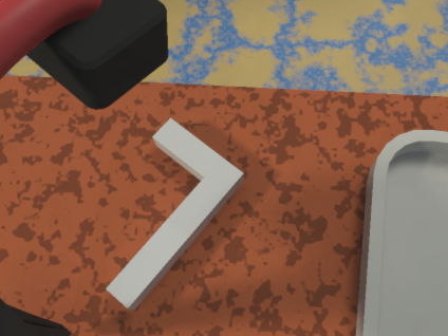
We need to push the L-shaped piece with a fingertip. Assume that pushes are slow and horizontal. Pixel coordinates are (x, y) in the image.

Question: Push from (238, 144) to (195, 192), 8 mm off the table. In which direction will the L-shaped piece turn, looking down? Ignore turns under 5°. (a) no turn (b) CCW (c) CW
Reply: a
